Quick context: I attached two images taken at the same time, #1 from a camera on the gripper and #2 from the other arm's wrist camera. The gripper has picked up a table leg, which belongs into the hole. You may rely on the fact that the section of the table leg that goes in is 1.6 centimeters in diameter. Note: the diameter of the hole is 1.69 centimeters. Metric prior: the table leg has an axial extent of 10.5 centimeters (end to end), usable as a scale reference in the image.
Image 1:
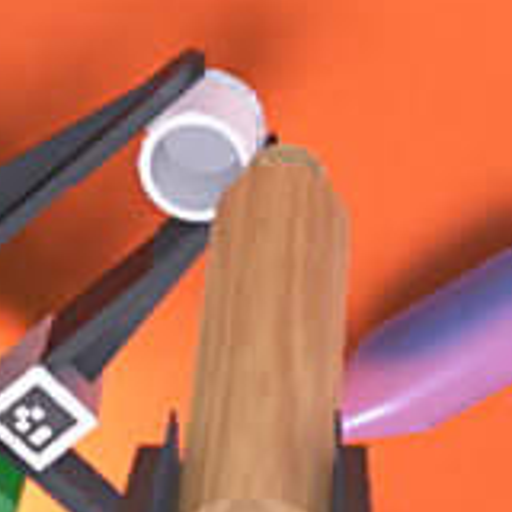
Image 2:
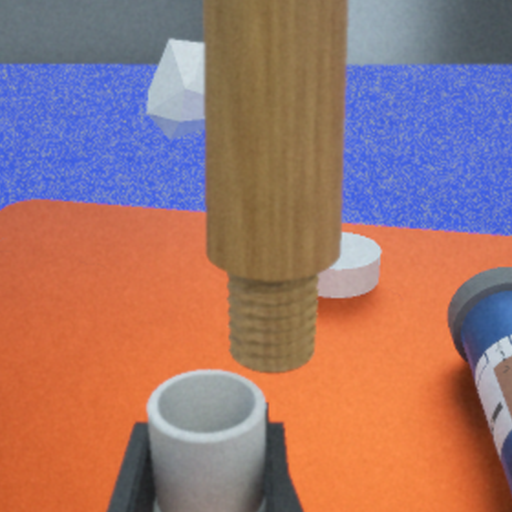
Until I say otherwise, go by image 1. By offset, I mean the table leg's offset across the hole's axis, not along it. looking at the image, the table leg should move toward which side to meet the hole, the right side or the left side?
the left side

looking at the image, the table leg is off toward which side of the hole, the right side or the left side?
the right side
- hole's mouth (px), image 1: [195, 168]
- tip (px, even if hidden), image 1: [285, 183]
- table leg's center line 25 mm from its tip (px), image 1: [279, 241]
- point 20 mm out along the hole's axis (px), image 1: [185, 211]
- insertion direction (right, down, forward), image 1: [-0.02, -0.47, 0.88]
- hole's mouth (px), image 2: [206, 401]
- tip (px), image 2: [272, 350]
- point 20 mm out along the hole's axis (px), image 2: [201, 298]
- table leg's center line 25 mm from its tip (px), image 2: [273, 222]
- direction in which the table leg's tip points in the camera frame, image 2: [0.01, 0.83, 0.55]
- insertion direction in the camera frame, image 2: [0.00, 0.84, 0.55]
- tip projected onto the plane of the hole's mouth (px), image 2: [272, 364]
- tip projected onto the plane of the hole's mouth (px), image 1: [285, 177]

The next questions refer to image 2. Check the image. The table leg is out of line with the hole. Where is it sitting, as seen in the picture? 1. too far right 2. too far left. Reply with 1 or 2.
1
